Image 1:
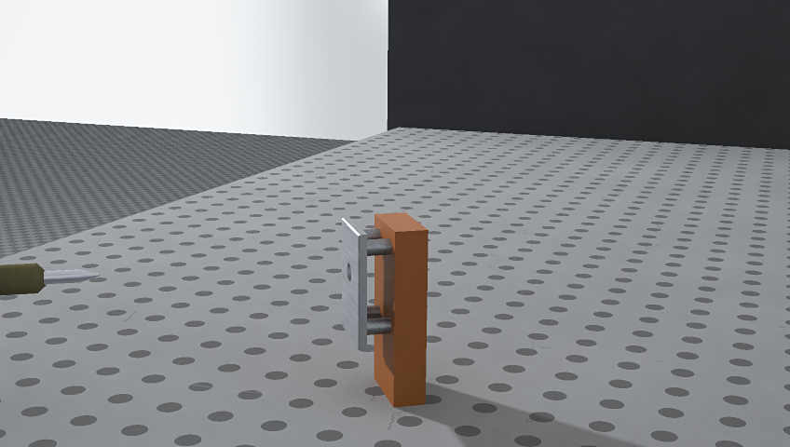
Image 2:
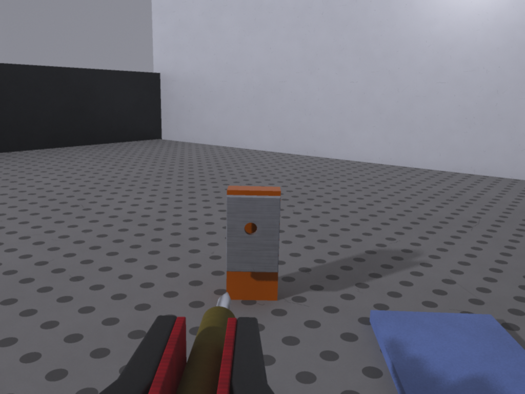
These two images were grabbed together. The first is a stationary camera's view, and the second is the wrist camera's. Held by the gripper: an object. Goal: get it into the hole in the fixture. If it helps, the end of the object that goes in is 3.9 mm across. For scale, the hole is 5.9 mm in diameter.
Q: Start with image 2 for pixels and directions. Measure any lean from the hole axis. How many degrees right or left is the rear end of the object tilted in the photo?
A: 2° left.
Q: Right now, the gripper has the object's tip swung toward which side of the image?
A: Right
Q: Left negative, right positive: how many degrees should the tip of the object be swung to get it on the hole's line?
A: -2°
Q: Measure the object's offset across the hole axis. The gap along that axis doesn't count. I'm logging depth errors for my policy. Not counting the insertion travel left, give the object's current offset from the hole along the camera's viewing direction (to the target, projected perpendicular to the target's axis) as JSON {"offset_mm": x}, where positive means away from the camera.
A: {"offset_mm": -2}
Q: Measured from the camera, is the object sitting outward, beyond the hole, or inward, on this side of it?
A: Inward
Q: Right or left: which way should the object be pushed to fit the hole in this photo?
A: It should be pushed to the right.
